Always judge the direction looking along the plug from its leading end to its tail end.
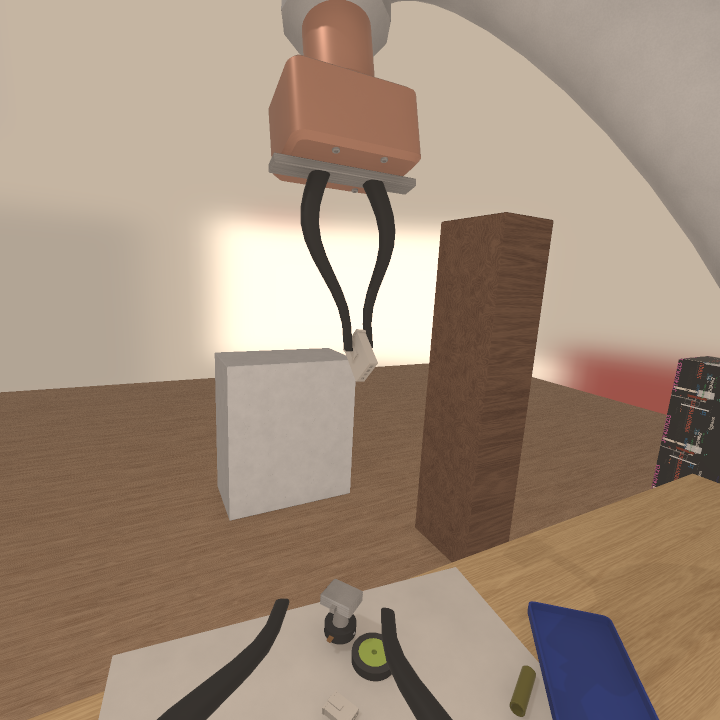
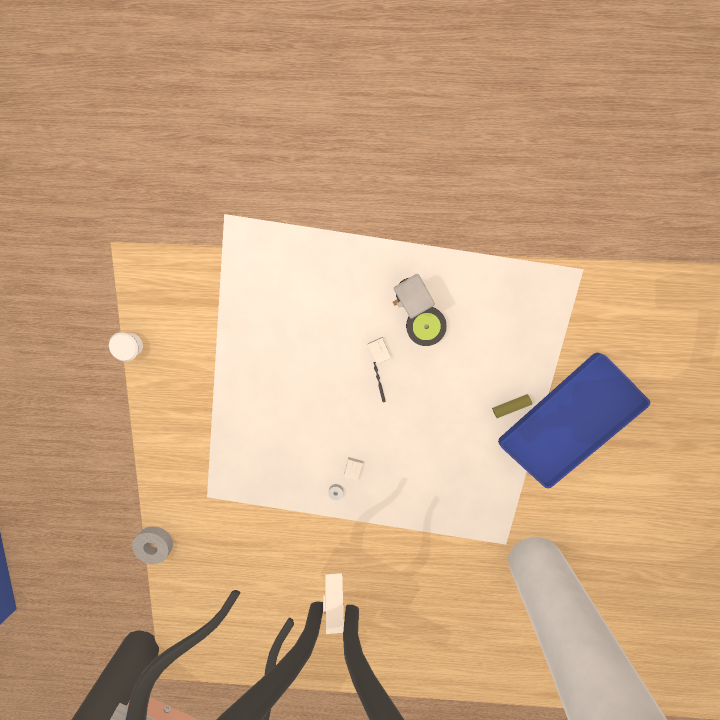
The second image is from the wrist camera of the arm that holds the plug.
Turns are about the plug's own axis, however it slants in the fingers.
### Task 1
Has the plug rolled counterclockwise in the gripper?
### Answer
no
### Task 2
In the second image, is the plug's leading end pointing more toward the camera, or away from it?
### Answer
away
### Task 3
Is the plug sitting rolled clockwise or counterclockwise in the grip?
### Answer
clockwise
